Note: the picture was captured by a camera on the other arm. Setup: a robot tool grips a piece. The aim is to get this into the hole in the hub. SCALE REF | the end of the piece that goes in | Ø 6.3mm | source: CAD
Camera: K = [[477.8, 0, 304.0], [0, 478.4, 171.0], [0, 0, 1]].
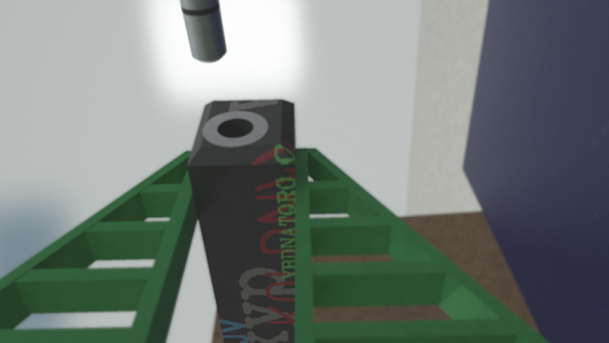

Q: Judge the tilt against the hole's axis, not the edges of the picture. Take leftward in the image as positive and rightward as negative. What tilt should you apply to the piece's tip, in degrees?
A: 2°
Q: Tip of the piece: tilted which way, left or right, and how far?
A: 2° to the right
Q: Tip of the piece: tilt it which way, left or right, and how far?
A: 2° to the left
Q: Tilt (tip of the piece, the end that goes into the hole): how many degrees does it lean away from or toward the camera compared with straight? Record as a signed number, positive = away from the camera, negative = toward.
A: 4°
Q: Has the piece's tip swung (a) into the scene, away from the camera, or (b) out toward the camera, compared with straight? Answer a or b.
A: a
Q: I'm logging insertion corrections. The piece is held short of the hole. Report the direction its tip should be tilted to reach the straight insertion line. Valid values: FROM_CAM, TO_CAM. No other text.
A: TO_CAM
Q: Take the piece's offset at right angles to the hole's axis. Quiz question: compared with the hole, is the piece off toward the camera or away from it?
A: Away from it
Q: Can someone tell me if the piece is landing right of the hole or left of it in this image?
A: It's landing left of it.
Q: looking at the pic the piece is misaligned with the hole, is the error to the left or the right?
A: to the left
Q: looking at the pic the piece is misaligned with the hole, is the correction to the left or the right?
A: to the right
